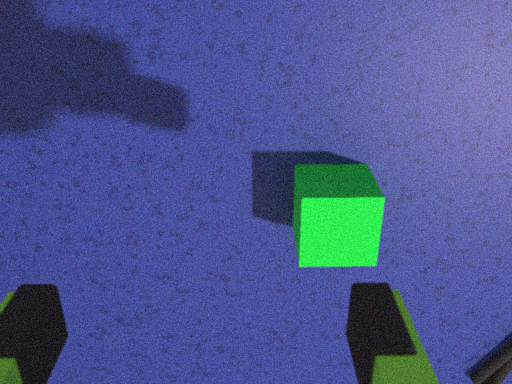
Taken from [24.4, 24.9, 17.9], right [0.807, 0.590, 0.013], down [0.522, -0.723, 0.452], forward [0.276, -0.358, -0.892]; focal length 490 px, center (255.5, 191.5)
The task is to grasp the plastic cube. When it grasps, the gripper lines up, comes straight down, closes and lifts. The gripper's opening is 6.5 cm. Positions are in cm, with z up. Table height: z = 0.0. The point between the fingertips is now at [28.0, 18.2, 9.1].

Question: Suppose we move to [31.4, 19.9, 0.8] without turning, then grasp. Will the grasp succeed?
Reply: Yes.
